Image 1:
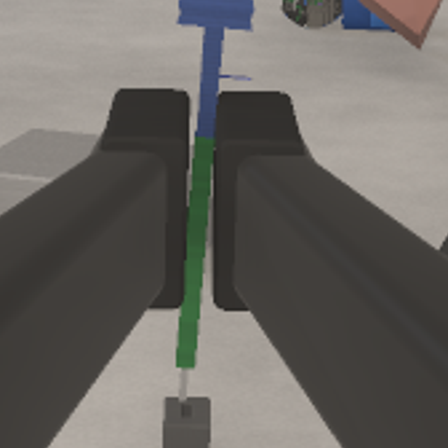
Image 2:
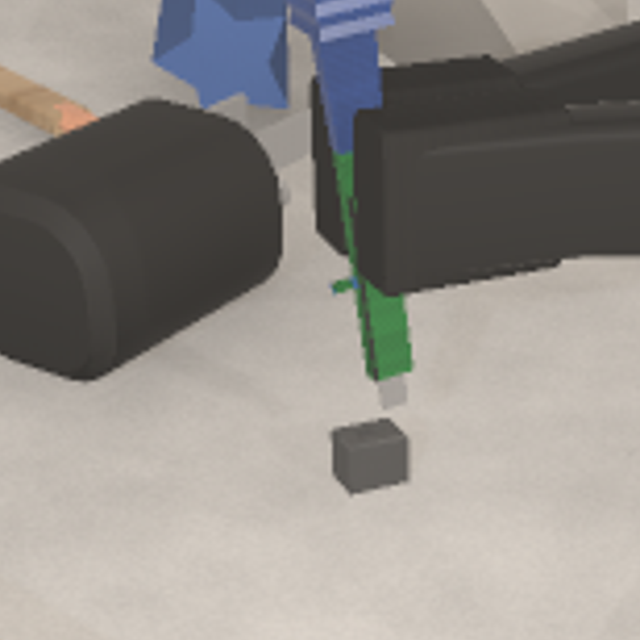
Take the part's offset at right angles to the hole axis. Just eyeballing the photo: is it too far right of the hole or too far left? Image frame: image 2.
It's too far right.
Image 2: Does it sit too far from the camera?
Yes.
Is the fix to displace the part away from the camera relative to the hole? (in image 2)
No
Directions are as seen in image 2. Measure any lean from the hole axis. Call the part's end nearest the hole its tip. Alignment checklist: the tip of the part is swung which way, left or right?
right
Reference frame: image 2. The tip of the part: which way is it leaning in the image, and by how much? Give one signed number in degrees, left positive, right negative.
-7°
